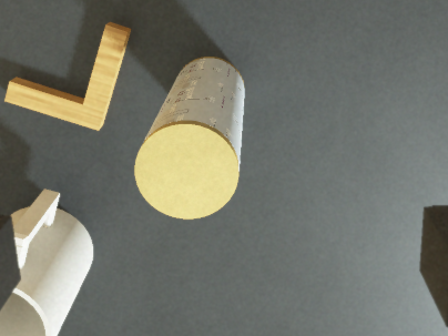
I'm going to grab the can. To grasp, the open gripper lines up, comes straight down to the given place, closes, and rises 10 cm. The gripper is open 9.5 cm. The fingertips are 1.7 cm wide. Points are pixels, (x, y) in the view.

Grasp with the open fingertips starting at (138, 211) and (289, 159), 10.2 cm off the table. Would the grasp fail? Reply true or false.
true
